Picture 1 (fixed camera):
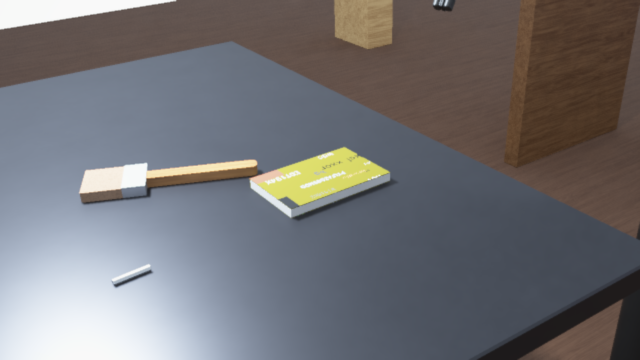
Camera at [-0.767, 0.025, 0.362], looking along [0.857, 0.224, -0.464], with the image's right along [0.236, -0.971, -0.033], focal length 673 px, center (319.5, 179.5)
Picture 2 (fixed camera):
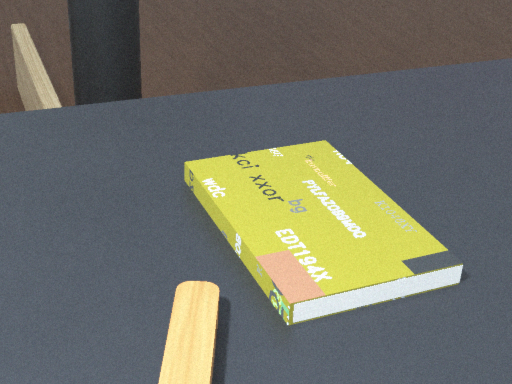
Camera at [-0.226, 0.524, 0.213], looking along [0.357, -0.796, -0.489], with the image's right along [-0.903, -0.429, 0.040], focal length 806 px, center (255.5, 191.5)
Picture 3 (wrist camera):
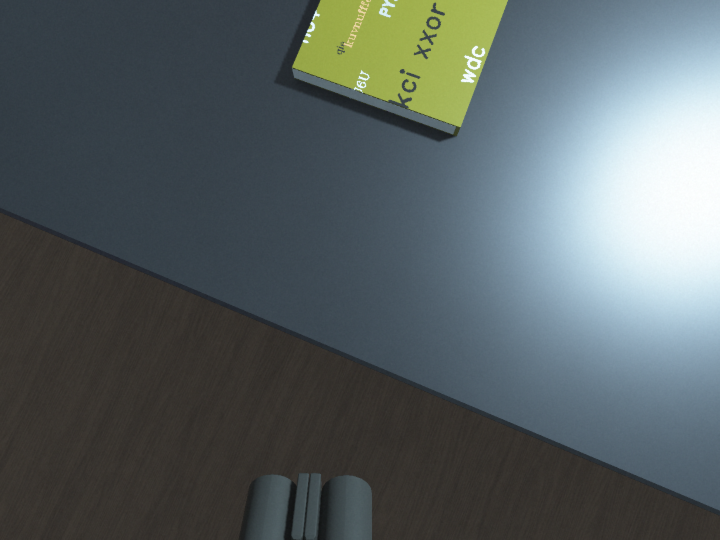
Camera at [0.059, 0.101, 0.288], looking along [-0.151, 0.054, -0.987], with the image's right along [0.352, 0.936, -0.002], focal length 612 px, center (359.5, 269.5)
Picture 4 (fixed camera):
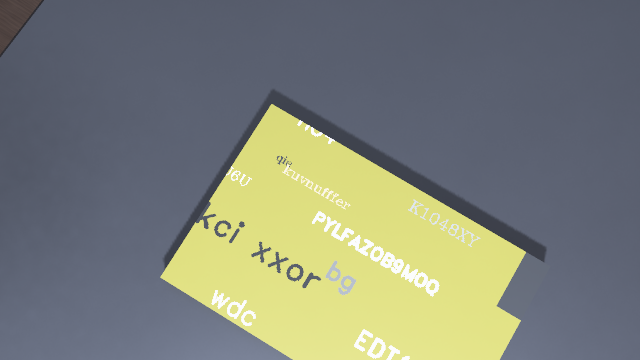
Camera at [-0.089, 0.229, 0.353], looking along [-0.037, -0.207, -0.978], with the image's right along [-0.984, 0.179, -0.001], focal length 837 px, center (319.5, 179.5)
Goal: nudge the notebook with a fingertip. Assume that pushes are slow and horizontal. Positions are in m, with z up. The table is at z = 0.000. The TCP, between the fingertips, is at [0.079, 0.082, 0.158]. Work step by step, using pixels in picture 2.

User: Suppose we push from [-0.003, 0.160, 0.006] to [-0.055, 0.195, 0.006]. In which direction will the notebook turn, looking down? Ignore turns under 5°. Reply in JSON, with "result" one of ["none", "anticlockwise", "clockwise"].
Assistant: Center of mass: [309, 217]
Path: [164, 143] to [215, 190]
Looking along the push, its line passes 0.029 m right of the center of mass.
Pushing on the right turns it counterclockwise.
Answer: {"result": "anticlockwise"}
